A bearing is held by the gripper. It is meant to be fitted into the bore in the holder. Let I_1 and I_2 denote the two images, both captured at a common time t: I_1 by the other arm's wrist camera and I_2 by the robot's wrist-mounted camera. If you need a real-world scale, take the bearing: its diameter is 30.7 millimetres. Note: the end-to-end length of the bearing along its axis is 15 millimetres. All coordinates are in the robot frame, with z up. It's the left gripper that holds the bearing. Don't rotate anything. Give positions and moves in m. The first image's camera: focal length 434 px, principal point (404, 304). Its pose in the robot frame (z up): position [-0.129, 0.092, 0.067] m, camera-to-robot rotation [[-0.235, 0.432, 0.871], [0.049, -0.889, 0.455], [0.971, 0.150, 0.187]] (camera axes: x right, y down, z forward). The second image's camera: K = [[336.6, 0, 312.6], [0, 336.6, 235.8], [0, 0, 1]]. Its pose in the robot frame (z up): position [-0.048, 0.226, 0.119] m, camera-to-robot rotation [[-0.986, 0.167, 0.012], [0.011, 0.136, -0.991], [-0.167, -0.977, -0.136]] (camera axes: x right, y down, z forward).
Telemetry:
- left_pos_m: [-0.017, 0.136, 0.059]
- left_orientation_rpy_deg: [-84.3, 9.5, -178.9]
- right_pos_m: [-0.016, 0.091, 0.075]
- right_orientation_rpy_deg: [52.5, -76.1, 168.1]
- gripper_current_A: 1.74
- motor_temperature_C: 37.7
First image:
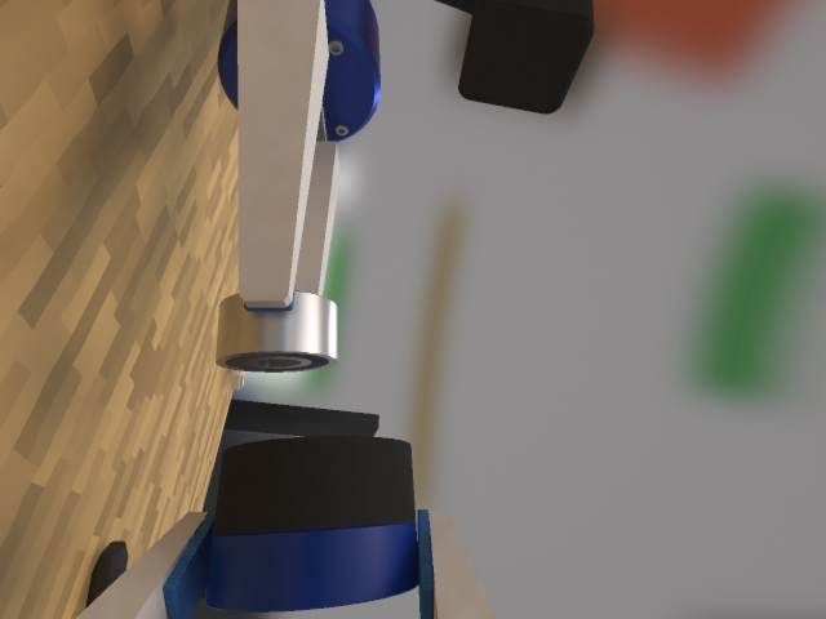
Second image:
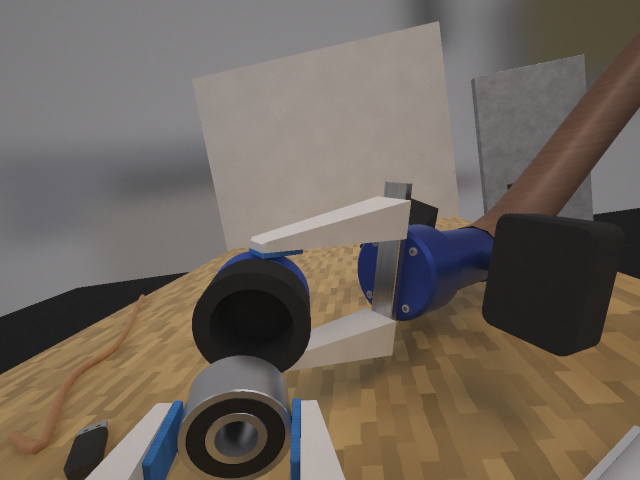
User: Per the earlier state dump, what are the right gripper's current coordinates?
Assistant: [-0.016, 0.091, 0.075]
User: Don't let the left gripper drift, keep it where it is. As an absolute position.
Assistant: [-0.017, 0.136, 0.059]
